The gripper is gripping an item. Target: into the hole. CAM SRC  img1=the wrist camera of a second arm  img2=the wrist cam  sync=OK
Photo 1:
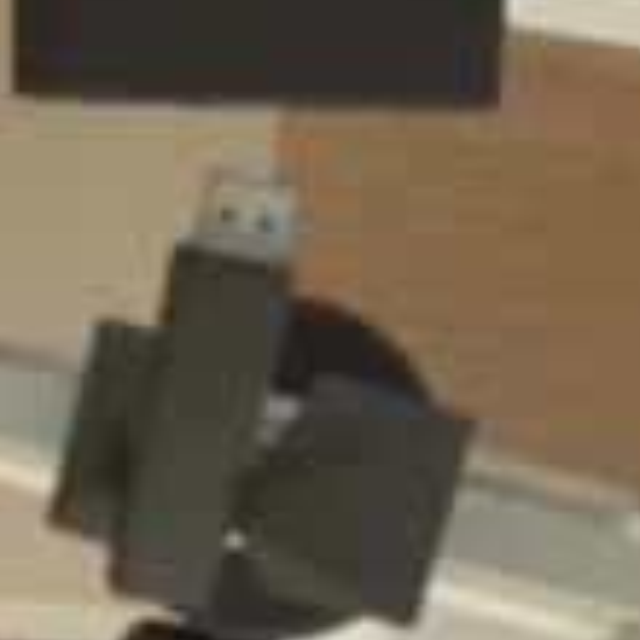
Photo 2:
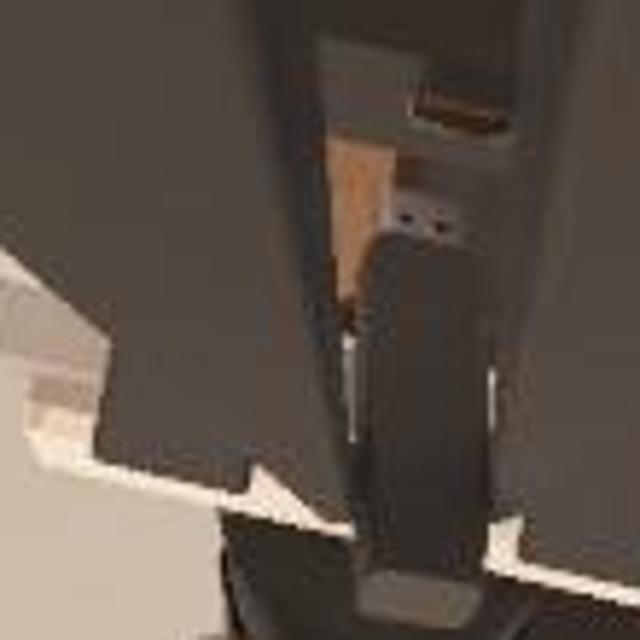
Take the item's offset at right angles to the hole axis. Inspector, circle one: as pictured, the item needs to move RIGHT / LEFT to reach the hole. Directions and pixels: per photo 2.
Right
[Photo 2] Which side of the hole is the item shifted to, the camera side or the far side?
The far side, 3.1 mm.
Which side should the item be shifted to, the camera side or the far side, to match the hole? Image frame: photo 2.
The camera side, 3.1 mm.
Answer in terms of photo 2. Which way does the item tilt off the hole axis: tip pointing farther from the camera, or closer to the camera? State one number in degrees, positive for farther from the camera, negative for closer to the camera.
11
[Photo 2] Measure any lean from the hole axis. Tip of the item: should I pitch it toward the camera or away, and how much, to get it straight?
Toward, 11°
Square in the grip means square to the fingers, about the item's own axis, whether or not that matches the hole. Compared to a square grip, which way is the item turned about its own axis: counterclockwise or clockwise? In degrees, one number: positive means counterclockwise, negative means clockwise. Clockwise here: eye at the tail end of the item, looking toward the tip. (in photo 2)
-18
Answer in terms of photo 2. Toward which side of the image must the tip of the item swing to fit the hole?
Right
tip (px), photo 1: (253, 178)
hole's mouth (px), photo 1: (235, 102)
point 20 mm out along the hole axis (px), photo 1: (225, 330)
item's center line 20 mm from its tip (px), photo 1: (202, 394)
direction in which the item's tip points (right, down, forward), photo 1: [0.22, -0.90, -0.38]
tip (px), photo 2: (420, 204)
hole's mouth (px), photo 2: (461, 117)
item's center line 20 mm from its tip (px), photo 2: (419, 393)
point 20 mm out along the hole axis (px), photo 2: (412, 328)
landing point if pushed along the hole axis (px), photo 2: (435, 136)
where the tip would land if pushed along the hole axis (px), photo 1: (257, 100)
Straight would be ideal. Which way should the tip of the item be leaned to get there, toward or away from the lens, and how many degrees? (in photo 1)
Away from the lens, 10°
